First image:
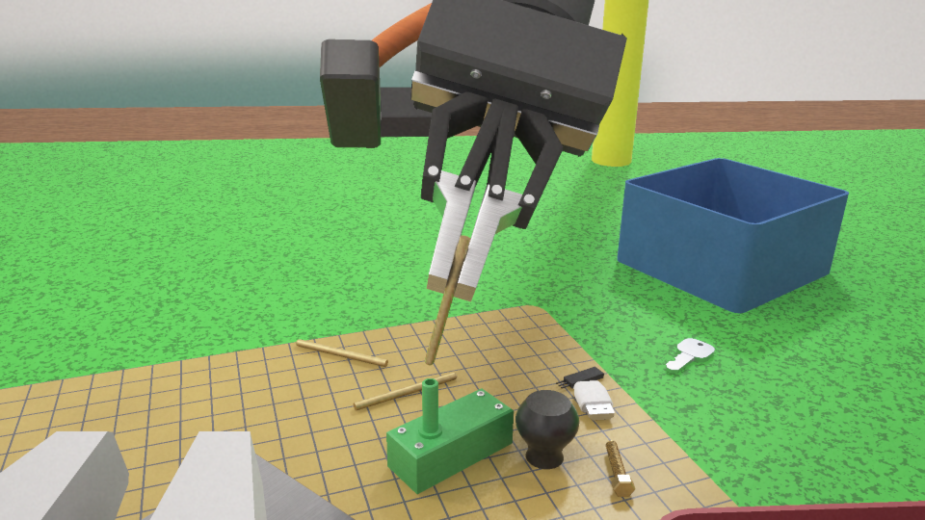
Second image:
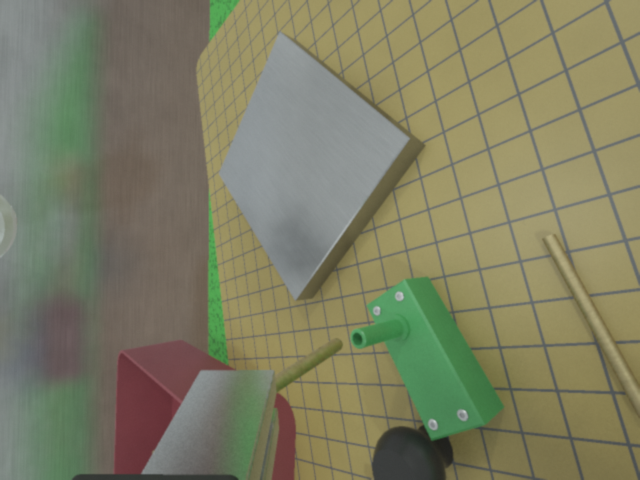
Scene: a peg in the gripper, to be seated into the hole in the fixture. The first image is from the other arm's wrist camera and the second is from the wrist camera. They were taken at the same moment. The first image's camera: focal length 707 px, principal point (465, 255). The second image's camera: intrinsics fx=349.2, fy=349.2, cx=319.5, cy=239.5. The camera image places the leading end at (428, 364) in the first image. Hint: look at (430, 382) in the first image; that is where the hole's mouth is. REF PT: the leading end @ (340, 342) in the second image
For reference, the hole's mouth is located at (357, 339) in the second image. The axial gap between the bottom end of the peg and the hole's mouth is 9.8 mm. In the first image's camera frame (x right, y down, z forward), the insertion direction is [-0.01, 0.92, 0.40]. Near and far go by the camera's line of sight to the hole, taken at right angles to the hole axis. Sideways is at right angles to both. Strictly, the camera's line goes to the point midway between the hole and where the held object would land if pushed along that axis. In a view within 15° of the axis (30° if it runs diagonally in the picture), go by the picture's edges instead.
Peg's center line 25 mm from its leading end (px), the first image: (441, 318)
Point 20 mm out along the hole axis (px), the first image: (429, 345)
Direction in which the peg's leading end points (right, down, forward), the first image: [-0.26, 0.89, 0.37]
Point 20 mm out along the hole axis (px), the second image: (320, 349)
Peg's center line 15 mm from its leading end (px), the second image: (310, 361)
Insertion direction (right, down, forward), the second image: [0.71, 0.02, 0.70]
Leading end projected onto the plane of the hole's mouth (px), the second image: (357, 337)
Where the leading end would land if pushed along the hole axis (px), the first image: (428, 382)
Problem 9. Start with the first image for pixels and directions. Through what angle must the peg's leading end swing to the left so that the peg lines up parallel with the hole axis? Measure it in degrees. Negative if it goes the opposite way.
-14
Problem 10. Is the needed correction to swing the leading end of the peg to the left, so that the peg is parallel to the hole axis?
No
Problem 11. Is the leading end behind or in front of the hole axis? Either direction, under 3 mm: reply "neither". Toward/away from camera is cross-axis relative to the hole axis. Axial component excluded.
neither
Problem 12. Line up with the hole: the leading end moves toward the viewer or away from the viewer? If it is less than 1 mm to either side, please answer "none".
none
